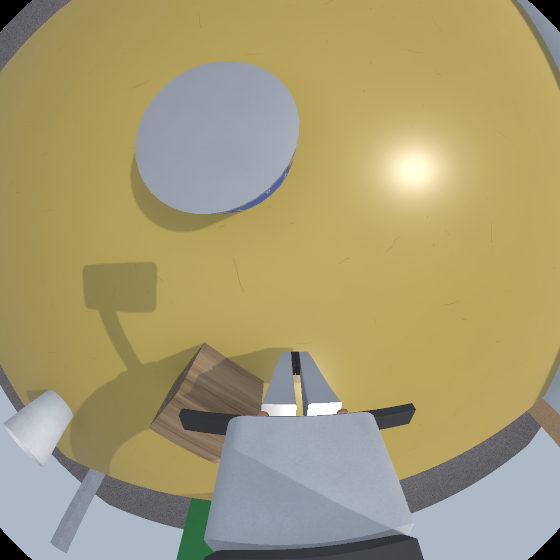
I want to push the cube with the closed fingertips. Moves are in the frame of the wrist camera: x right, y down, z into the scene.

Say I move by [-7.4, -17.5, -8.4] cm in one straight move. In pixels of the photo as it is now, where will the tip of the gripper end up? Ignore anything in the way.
[159, 46]

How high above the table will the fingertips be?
4.4 cm

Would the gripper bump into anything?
Yes.
